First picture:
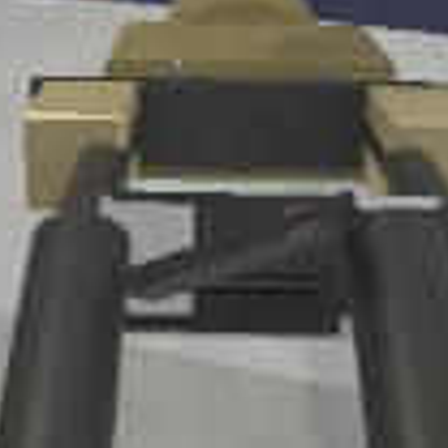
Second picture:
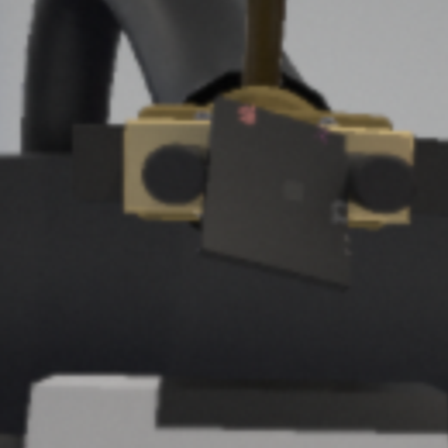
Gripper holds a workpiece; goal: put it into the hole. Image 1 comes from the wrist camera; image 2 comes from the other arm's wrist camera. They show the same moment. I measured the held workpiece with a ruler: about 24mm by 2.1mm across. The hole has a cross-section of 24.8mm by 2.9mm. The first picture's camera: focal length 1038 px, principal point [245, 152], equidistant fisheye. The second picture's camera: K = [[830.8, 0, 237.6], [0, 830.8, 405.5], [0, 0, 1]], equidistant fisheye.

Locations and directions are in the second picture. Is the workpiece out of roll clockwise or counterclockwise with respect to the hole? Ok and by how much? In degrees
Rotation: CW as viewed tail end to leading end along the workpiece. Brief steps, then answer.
Across its leading end, its midline runs from [198, 252] to [346, 290]
Matched to the hole, that would run from [195, 268] to [354, 275]
So it's rolled about 21° counterclockwise
Answer: 21 degrees counterclockwise

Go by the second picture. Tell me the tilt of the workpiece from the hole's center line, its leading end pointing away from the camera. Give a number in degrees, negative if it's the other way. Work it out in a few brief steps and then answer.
Leading end at [274, 271]
30 mm back along its center line: [280, 126]
If it were straight, that would be at [276, 116]
The difference has a component of 8.8 px farther from the camera
At about 3.68 px/mm, that's 8.8 / 3.68 = 2.4 mm
Its tail end leans asin(2.4 / 30) = 5° that way, so its leading end points closer to the camera
Answer: -5

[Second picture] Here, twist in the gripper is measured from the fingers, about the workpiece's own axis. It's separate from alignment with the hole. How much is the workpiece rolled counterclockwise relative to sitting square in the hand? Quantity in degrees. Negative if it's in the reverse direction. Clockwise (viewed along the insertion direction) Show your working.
Across its leading end, its midline runs from [198, 252] to [346, 290]
Square in the fingers, that would run from [194, 267] to [354, 277]
So it's rolled about 19° counterclockwise
Answer: +19

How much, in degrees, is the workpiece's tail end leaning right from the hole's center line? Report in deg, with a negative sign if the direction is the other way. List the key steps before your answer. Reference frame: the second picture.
Leading end at [274, 271]
30 mm back along its center line: [280, 126]
If it were straight, that would be at [276, 116]
The difference has a component of 4.2 px right
At about 5.93 px/mm, that's 4.2 / 5.93 = 0.7 mm
Its tail end leans asin(0.7 / 30) = 1° that way, so its leading end points left
Answer: +1
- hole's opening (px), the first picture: [244, 284]
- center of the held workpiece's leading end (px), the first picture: [242, 263]
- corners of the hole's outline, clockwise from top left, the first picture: [159, 272], [329, 276], [329, 296], [158, 292]
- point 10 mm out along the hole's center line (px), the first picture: [244, 276]
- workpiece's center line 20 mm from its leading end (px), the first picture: [238, 251]
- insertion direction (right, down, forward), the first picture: [-0.01, 0.25, 0.97]
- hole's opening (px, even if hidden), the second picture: [270, 410]
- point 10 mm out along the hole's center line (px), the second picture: [271, 344]
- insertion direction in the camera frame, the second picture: [-0.03, 0.94, -0.33]
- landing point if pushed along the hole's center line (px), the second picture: [272, 410]
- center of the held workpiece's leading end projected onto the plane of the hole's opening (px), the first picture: [242, 284]
